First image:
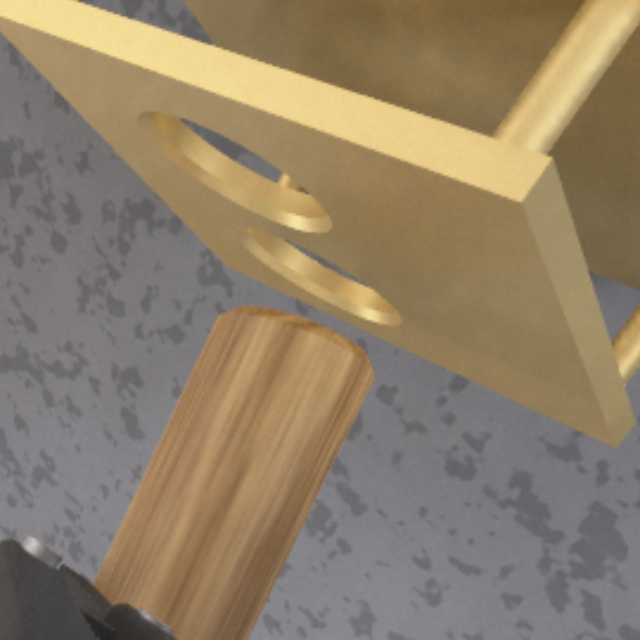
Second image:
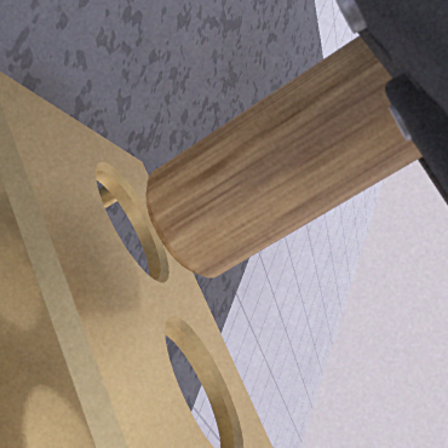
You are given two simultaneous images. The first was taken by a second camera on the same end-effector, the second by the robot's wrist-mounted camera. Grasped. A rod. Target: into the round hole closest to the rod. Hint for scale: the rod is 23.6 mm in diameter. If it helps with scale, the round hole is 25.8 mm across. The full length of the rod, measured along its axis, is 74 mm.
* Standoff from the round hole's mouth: 9.9 mm
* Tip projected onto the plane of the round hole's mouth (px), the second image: (135, 251)
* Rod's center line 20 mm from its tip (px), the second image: (261, 175)
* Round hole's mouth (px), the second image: (133, 220)
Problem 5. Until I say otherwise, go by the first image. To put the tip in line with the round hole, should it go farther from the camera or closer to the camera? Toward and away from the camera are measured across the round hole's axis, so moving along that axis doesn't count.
Farther
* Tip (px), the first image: (300, 335)
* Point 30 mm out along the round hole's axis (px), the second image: (256, 149)
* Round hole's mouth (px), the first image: (316, 276)
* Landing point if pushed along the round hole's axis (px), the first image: (341, 274)
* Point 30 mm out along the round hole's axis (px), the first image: (203, 445)
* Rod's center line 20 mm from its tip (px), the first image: (239, 462)
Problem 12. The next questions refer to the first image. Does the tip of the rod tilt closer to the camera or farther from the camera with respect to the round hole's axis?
Farther
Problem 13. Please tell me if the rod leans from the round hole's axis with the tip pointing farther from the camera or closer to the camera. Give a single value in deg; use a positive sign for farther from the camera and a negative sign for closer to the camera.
6
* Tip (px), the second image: (177, 227)
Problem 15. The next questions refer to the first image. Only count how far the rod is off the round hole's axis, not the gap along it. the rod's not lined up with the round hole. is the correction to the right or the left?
to the left
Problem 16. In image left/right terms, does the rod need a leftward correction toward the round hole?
Yes
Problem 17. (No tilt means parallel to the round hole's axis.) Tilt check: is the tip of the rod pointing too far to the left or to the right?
left
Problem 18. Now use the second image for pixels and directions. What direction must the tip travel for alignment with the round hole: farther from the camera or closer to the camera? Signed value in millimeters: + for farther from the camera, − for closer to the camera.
9.6
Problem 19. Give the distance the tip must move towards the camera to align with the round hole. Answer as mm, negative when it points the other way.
-9.6
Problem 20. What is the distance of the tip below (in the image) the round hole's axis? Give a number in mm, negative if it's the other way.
5.6
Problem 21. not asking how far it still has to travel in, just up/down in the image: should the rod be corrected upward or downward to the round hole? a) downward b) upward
b
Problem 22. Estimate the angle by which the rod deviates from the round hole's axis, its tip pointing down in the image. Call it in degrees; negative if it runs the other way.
2
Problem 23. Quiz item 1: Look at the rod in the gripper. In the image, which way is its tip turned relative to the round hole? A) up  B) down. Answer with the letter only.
B
